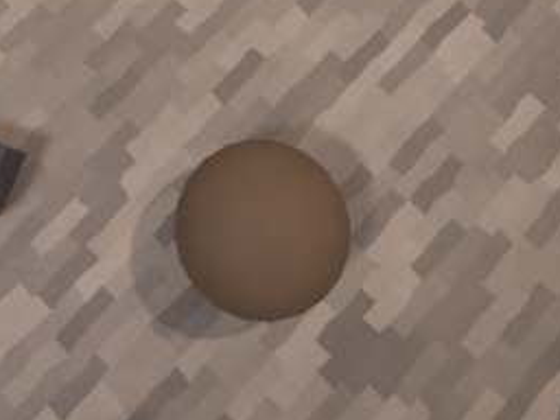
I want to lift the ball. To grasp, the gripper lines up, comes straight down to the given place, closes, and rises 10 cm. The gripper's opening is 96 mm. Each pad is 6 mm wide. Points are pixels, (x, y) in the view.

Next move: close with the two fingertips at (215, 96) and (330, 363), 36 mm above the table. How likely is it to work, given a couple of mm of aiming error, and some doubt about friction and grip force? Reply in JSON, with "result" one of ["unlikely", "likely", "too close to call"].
{"result": "likely"}
